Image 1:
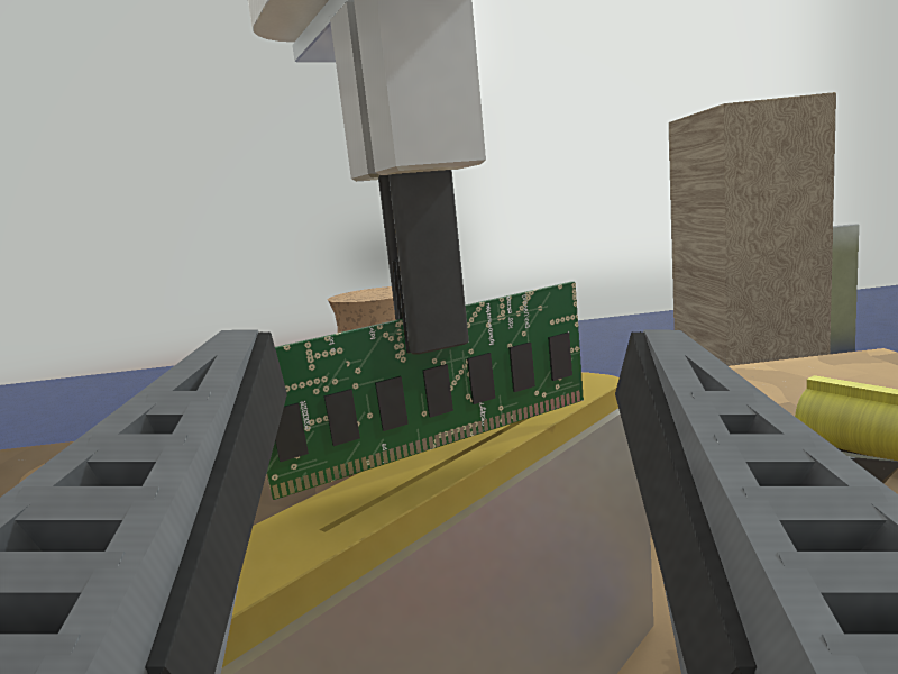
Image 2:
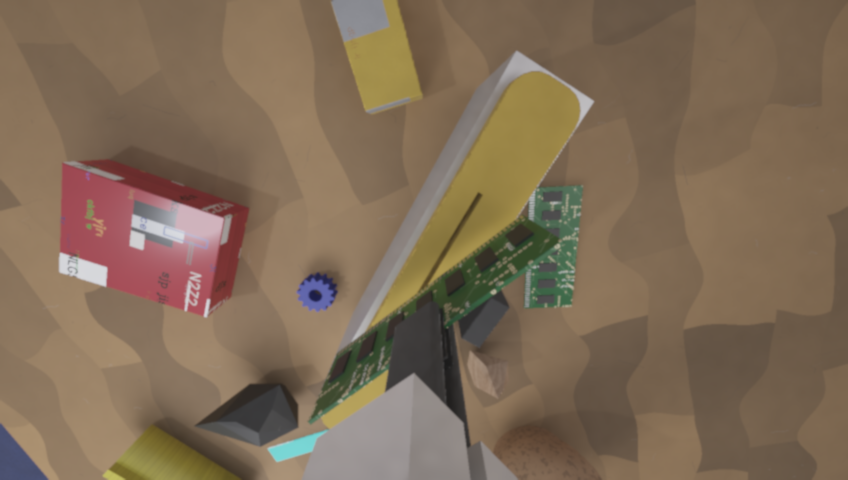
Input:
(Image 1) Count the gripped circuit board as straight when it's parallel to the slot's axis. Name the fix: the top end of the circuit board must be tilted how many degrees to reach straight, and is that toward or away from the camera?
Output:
2 degrees away from the camera

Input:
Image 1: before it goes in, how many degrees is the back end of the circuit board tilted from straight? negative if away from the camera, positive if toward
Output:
+2°

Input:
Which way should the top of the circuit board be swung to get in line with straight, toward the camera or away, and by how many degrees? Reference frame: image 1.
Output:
Away from the camera, 2°

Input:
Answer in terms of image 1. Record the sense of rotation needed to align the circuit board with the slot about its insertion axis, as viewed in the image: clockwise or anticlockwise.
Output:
anticlockwise

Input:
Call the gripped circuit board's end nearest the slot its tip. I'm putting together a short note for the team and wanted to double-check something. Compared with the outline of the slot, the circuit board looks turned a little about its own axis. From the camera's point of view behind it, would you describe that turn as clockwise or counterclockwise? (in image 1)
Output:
Clockwise

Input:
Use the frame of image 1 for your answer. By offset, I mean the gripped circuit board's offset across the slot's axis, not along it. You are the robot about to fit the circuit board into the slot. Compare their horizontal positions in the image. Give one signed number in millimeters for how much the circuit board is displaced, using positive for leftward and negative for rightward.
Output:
+3.3 mm

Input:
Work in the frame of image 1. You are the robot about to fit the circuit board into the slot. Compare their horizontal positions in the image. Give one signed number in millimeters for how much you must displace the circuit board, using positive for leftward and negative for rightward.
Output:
-3.3 mm

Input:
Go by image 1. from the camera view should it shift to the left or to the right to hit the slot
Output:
to the right

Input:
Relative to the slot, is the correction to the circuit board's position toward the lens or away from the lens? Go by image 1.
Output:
Away from the lens

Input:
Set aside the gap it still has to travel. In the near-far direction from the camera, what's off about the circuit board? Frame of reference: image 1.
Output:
It's too near the camera.
